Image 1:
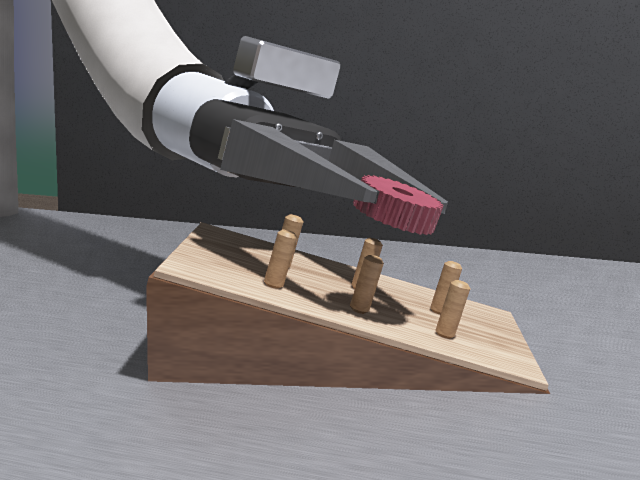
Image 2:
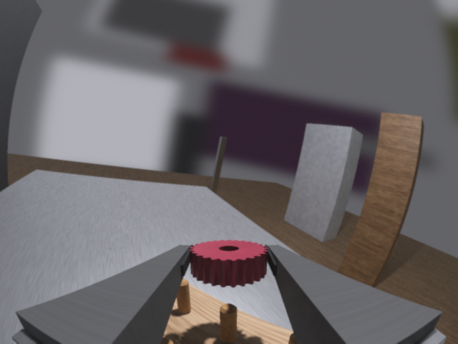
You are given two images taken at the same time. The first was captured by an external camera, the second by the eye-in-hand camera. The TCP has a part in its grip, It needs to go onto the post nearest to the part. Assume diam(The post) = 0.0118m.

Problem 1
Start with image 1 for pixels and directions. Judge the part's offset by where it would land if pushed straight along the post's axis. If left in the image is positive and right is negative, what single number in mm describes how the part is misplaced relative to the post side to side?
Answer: -3.3 mm

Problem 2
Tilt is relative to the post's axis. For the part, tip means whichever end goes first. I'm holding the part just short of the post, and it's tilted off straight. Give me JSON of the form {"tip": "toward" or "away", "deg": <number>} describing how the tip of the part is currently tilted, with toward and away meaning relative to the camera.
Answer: {"tip": "away", "deg": 3}

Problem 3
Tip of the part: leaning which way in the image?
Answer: Left

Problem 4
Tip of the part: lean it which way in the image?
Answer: Right

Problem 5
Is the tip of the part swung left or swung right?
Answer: It's swung left.

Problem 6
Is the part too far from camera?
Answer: No
